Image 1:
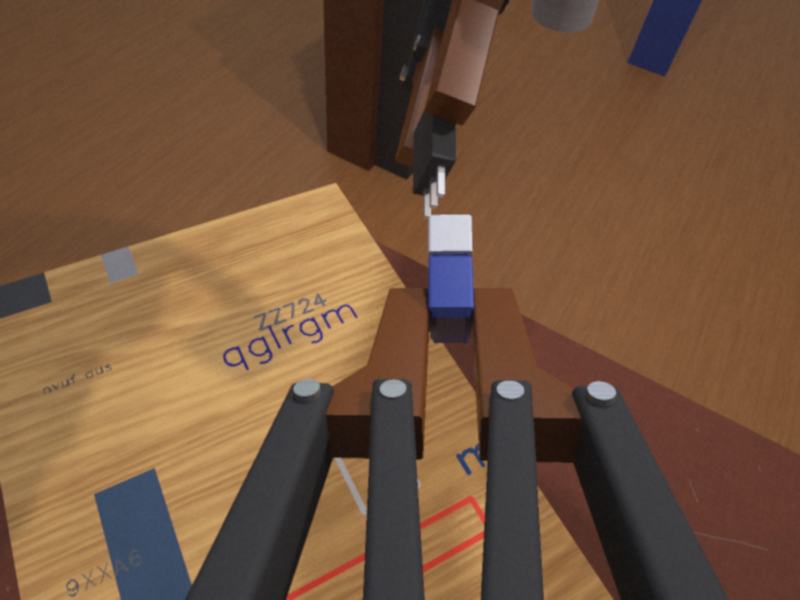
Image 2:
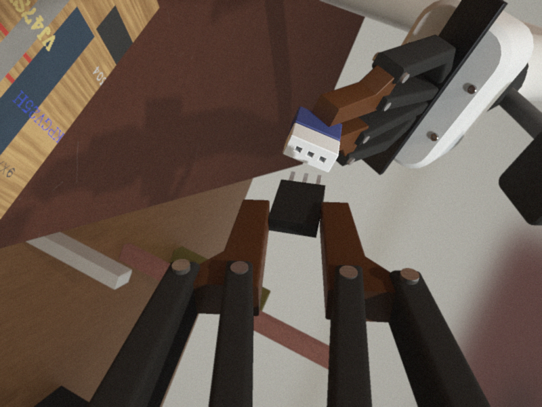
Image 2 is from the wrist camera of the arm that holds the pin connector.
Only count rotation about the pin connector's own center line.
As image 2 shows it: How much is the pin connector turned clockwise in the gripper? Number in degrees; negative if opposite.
1
